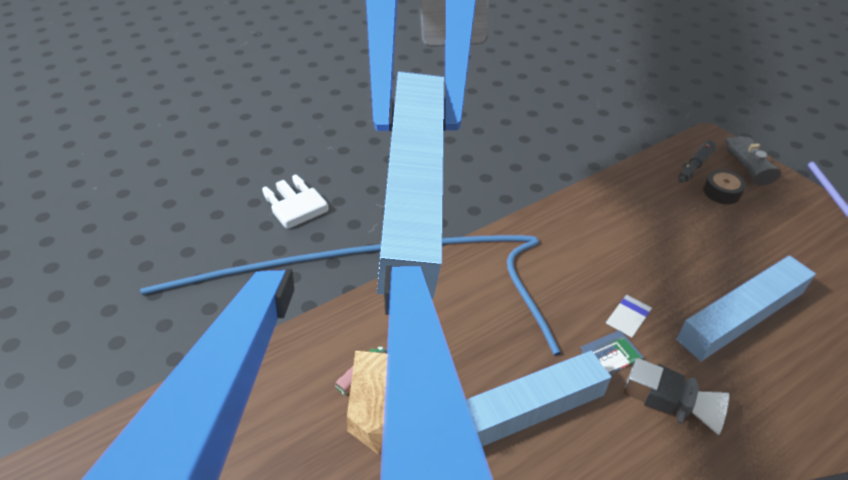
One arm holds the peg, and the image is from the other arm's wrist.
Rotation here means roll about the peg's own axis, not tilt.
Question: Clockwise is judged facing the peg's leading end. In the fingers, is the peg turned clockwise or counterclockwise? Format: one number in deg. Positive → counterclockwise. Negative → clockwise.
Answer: -8

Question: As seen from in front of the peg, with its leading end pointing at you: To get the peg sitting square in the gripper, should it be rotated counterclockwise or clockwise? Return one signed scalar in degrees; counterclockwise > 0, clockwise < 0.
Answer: +8
